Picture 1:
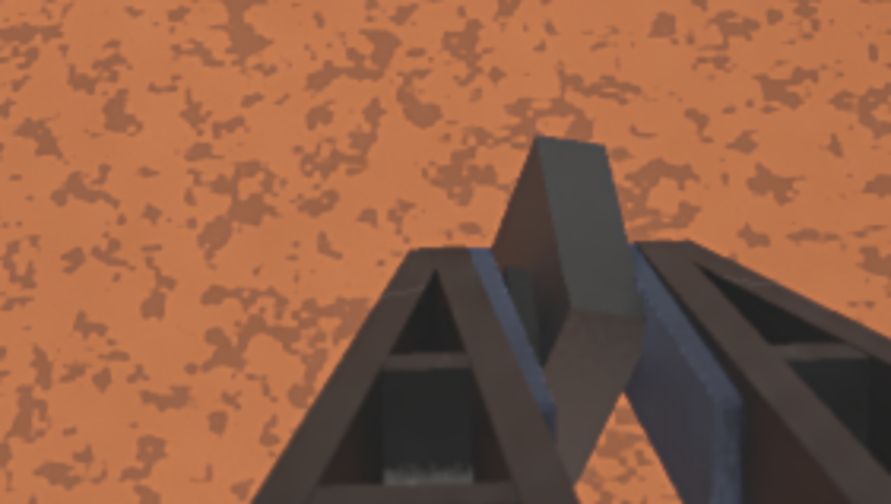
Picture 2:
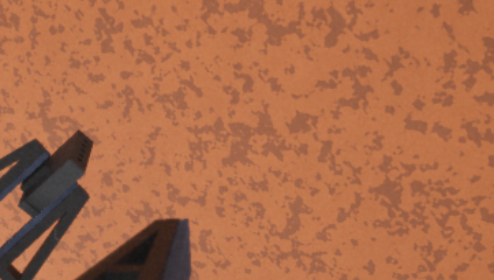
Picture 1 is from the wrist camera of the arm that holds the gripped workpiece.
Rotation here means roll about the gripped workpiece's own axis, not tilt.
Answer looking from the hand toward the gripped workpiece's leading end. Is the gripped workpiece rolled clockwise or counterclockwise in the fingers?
Clockwise
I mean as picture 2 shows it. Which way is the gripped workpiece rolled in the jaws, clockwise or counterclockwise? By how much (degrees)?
14 degrees counterclockwise
